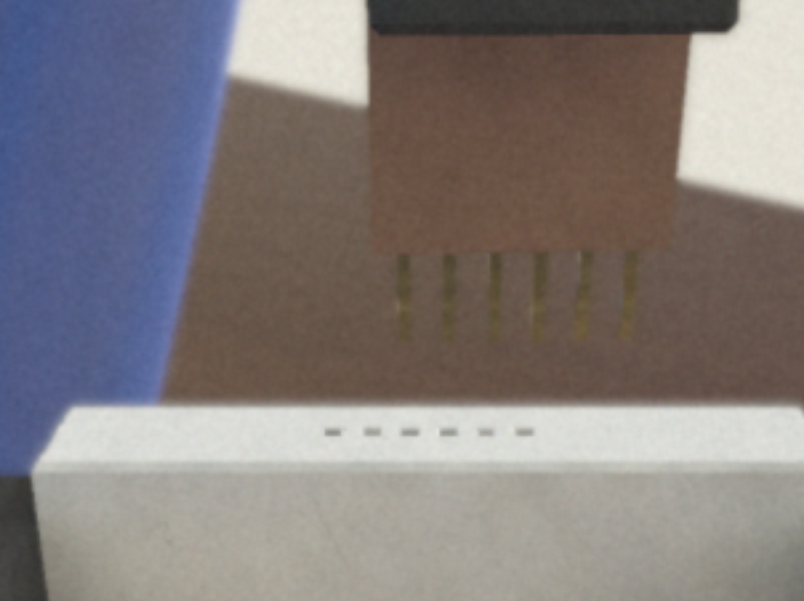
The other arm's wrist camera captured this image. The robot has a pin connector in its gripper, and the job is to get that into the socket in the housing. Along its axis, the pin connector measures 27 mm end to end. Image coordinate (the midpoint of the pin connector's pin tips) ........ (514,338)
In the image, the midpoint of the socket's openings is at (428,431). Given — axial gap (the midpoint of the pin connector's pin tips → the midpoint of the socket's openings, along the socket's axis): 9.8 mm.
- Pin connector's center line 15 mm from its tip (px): (524,81)
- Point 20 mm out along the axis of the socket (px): (428,128)
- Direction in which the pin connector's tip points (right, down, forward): [0.00, 0.84, 0.54]
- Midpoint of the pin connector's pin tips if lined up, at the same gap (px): (428,290)
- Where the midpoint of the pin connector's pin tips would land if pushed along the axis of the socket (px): (510,491)
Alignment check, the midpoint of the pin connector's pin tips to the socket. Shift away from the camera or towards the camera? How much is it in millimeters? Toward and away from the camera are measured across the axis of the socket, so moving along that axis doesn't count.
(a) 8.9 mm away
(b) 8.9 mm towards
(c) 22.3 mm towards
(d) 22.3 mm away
a
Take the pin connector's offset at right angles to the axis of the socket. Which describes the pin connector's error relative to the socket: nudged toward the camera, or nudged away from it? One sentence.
It's nudged toward the camera.
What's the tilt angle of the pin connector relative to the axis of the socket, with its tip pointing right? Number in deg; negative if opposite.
-0.4
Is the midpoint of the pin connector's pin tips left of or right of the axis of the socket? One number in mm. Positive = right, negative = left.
5.2
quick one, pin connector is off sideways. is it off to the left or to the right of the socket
to the right
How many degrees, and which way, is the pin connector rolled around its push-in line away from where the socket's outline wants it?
2.3° counterclockwise.
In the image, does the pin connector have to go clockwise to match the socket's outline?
Yes.
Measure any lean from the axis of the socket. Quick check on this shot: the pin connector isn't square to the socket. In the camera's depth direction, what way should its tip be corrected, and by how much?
Toward the camera, 7.8°
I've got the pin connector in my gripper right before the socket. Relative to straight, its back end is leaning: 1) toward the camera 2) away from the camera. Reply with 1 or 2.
1
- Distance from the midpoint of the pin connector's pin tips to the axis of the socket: 10.3 mm
